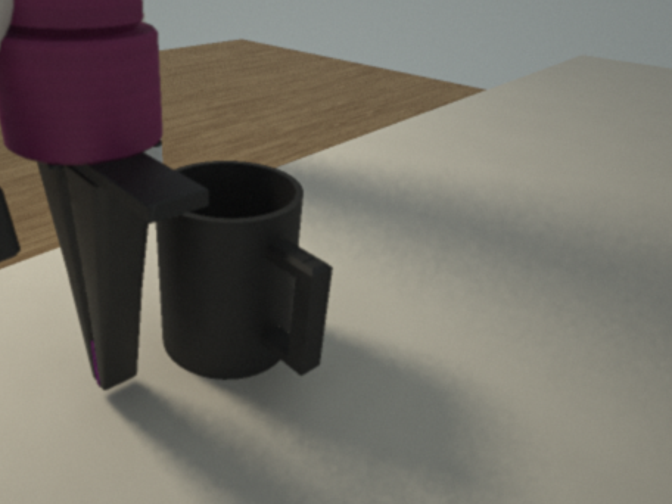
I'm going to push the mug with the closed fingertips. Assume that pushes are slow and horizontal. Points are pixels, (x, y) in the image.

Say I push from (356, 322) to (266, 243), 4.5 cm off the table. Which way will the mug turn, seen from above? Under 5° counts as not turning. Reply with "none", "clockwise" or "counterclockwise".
counterclockwise
